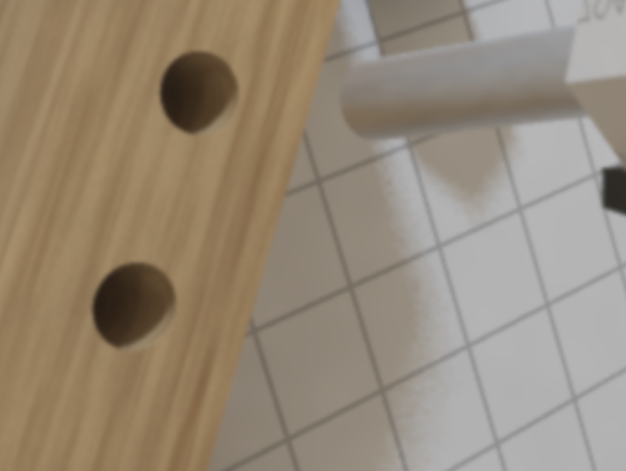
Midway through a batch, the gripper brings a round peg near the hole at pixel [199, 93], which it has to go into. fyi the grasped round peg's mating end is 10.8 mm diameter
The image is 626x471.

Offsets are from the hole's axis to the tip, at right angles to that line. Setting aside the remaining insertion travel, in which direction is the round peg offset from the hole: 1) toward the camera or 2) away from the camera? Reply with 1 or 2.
2

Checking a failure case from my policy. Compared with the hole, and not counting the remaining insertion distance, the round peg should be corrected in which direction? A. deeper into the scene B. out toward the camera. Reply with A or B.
B

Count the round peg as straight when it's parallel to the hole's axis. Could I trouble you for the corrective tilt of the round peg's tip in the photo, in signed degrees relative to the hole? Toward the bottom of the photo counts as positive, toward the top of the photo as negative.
-2°

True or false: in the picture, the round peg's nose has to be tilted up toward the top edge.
True

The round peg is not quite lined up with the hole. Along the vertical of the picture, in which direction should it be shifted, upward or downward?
Upward

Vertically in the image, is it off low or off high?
Low

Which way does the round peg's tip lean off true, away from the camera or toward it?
Toward
